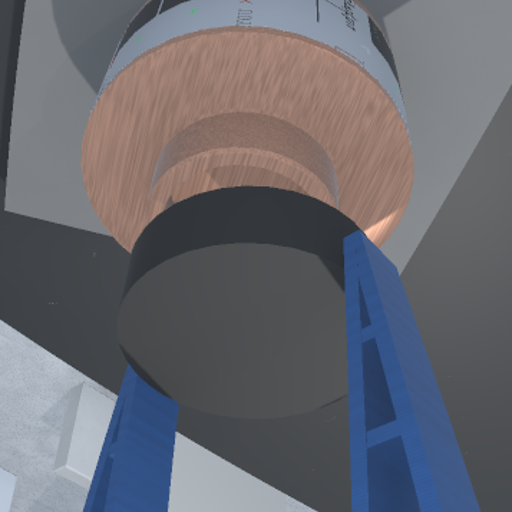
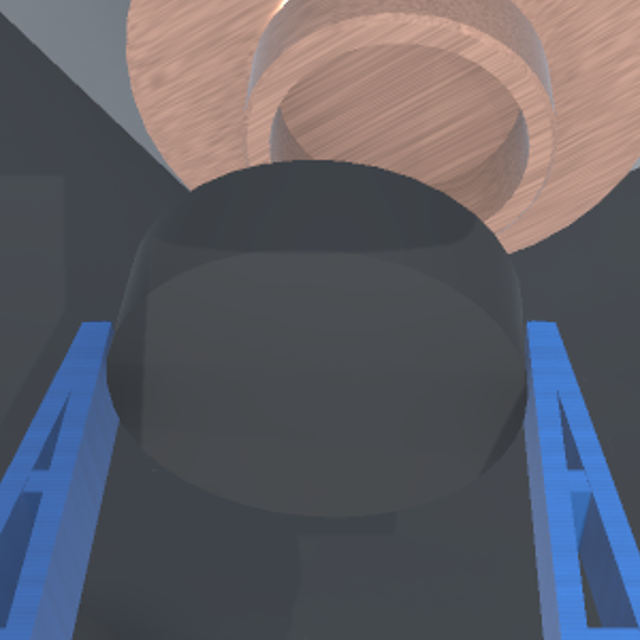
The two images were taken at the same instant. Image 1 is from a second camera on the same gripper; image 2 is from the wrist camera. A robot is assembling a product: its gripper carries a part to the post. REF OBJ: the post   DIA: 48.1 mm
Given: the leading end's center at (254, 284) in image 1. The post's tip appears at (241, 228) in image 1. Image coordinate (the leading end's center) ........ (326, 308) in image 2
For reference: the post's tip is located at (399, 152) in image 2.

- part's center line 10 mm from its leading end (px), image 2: (321, 364)
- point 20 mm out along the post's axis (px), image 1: (236, 288)
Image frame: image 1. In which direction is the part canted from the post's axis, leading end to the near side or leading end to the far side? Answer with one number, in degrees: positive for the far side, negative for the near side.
1
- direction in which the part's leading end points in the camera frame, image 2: [0.03, -0.69, 0.73]
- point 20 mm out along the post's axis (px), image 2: (398, 243)
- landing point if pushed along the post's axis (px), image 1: (259, 198)
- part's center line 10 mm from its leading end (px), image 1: (252, 320)
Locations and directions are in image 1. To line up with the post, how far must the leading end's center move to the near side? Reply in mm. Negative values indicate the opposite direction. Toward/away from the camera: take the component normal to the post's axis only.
-10
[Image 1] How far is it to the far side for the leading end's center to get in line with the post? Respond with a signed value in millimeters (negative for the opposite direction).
10
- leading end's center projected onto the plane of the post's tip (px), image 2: (336, 176)
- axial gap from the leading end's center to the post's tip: 28 mm
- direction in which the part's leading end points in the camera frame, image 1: [-0.02, -0.67, 0.74]
